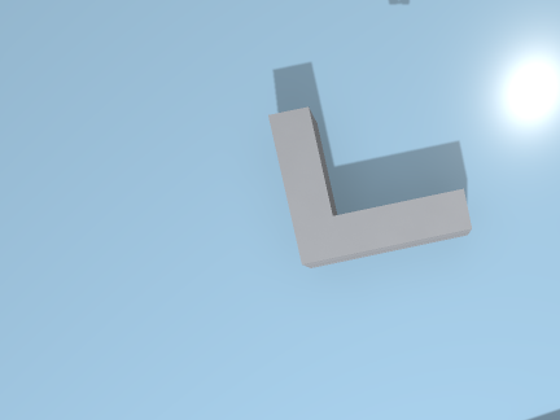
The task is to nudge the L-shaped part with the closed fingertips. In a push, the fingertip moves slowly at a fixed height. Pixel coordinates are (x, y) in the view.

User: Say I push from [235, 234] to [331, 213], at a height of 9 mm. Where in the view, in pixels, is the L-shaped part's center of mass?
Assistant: [354, 207]

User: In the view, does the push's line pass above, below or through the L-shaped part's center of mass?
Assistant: Through it

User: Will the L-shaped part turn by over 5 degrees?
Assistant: No
